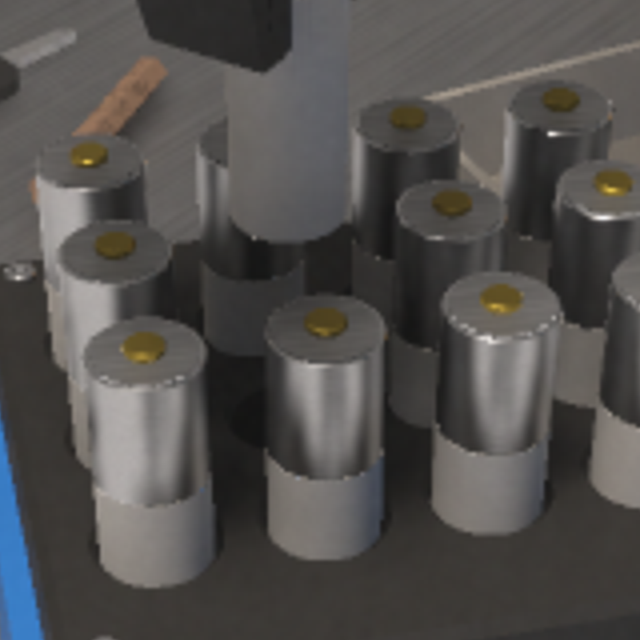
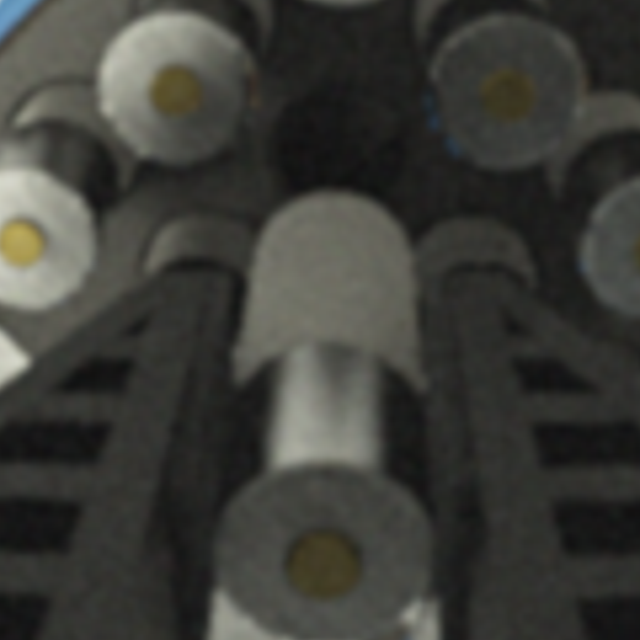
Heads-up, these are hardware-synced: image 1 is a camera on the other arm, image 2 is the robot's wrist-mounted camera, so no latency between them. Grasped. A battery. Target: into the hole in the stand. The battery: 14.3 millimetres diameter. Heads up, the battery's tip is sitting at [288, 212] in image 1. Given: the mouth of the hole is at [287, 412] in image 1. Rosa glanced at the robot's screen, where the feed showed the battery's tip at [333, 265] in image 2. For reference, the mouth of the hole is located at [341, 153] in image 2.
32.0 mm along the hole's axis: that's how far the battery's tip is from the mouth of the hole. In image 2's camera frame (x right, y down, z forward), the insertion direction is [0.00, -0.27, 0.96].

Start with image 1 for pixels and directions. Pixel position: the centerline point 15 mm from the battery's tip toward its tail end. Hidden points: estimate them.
[287, 105]
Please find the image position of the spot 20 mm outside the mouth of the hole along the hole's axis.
[286, 289]
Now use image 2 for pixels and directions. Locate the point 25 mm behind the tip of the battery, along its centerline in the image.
[329, 384]
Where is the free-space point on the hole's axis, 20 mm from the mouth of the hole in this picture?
[340, 214]
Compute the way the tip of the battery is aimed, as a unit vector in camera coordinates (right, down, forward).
[0.00, -0.27, 0.96]
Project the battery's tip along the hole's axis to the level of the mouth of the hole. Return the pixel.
[336, 159]
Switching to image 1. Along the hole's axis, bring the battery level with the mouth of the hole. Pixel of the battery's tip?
[289, 416]
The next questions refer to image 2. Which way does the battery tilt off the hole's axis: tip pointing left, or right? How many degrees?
0°
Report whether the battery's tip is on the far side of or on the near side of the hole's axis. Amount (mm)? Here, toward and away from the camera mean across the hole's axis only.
0.7 mm to the far side
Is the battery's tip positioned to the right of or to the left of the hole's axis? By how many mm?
0.5 mm left
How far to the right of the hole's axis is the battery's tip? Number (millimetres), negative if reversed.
-0.5
